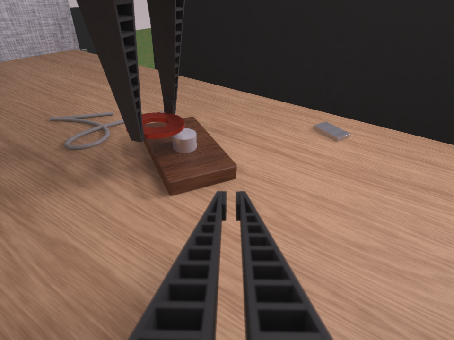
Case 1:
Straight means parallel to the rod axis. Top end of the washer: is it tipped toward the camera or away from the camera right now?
away

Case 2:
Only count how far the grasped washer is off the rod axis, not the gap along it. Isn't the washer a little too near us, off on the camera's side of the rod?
Yes

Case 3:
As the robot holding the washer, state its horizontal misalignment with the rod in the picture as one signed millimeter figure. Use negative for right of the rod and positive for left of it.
+27 mm

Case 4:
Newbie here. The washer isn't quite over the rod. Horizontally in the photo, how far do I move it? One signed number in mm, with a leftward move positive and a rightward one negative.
-27 mm

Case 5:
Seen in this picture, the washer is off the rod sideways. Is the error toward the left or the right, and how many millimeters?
Toward the left, 27 mm
